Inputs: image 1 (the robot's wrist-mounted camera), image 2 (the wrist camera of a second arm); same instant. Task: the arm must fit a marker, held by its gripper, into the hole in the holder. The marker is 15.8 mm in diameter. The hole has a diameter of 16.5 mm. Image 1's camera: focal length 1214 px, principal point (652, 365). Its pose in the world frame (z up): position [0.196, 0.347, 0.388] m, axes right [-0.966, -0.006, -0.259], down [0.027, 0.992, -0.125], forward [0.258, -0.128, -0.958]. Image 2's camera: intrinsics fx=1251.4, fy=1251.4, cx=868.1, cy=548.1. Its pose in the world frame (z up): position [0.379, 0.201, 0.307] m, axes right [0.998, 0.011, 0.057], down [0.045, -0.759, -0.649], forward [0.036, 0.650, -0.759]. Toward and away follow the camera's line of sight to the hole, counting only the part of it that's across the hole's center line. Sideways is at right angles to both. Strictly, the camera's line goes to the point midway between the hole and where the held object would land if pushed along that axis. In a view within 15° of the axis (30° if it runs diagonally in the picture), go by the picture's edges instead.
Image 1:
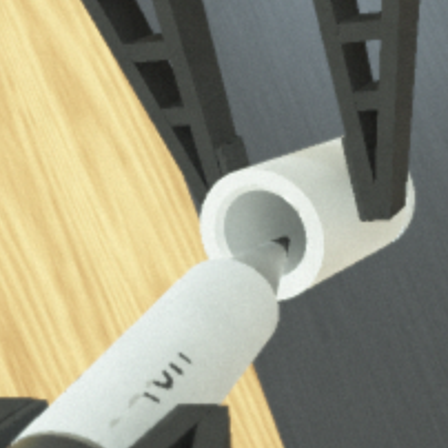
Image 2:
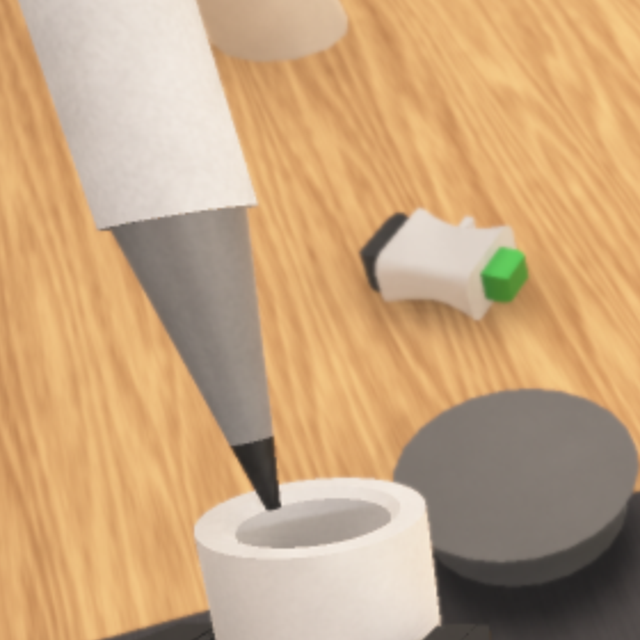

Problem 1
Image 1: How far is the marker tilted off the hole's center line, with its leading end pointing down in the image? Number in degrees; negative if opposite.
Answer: -10
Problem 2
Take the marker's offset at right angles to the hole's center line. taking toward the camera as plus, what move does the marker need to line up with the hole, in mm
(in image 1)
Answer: -4.3 mm
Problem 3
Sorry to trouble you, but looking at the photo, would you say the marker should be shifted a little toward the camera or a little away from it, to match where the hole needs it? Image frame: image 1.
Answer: away
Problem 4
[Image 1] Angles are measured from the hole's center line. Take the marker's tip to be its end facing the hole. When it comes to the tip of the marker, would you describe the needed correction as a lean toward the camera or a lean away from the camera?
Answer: Toward
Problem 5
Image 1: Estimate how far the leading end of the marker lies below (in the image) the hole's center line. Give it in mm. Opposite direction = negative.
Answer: 2.4
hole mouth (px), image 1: (261, 236)
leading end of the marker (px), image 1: (285, 239)
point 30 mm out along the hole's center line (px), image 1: (166, 277)
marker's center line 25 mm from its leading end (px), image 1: (243, 288)
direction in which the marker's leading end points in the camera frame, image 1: [0.00, -0.41, 0.91]
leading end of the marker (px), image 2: (273, 508)
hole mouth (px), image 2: (313, 515)
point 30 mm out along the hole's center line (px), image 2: (269, 250)
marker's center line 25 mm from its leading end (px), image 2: (203, 291)
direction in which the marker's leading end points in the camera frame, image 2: [0.17, 0.94, 0.29]
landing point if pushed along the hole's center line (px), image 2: (274, 511)
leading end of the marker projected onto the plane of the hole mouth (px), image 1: (286, 239)
